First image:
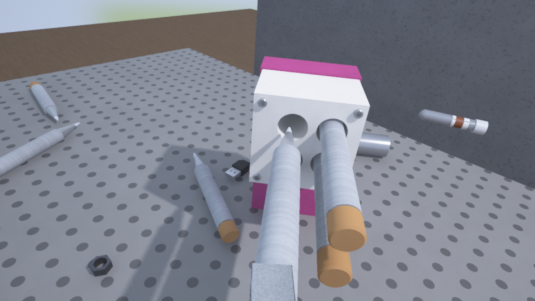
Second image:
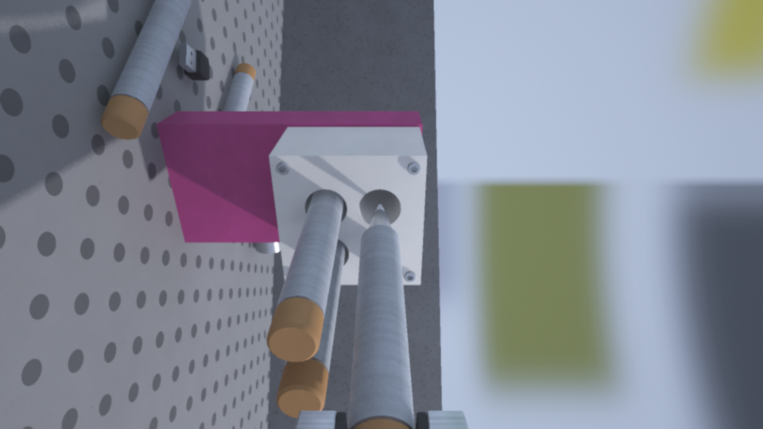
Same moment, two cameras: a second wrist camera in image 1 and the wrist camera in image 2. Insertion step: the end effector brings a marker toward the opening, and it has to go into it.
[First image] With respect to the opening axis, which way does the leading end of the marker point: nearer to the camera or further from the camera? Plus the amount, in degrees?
0°
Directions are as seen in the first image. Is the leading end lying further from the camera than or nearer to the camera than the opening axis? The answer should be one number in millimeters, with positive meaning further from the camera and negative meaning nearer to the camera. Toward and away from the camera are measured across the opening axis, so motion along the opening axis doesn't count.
-0.1
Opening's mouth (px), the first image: (292, 127)
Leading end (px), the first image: (289, 128)
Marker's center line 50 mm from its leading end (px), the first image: (284, 177)
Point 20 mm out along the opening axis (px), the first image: (291, 144)
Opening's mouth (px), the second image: (379, 208)
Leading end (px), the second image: (380, 205)
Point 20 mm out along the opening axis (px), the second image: (379, 230)
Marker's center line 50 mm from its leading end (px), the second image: (380, 269)
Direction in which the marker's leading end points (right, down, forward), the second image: [-0.01, -0.46, 0.89]
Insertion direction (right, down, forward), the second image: [0.00, -0.46, 0.89]
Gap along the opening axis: 1.3 mm
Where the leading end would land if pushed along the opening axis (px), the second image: (380, 204)
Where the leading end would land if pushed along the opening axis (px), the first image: (289, 127)
